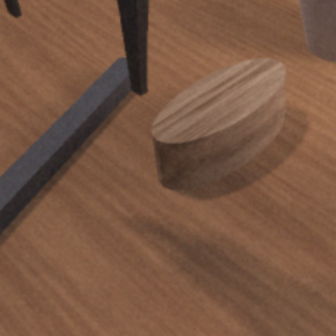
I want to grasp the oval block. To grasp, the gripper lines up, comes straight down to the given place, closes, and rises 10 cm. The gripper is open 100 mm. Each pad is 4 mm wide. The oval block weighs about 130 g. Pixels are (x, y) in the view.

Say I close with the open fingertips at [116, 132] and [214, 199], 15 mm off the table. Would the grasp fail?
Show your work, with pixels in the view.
Way in: clear.
The fingers overlap it by 28 mm from their tips.
They only catch its edge, so the first finger pushes it aside.
Answer: Yes.
